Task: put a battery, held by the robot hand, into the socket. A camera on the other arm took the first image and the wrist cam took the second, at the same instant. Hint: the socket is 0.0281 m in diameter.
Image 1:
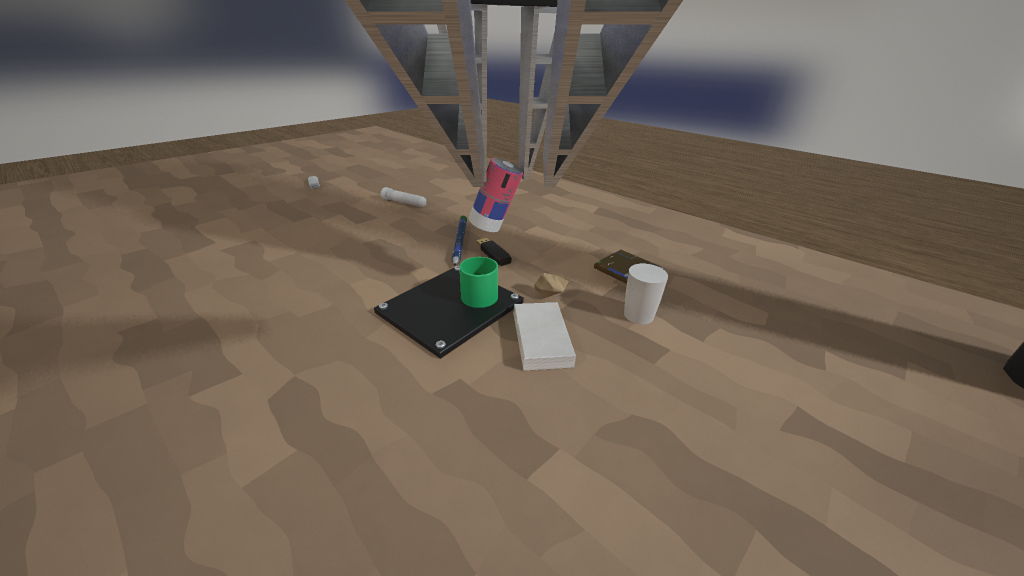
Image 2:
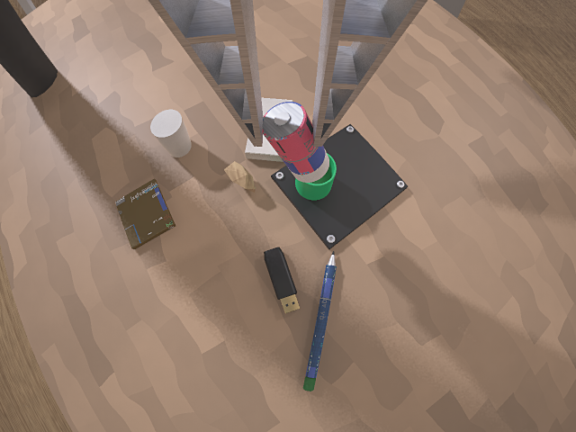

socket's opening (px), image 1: (478, 265)
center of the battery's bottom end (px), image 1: (484, 223)
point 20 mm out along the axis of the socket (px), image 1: (478, 243)
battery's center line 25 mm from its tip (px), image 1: (495, 195)
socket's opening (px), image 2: (316, 167)
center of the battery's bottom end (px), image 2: (310, 165)
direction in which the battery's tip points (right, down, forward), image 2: [0.35, 0.35, 0.87]
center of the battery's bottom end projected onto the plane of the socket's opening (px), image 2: (307, 183)
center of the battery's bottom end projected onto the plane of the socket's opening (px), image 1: (484, 256)
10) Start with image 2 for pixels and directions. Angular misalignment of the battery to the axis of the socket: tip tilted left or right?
right
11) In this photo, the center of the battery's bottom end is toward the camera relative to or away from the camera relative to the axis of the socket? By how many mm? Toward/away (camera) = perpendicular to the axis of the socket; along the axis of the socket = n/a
14.8 mm toward
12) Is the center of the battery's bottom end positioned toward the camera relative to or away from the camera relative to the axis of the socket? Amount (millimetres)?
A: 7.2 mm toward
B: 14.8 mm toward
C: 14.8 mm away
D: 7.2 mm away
B
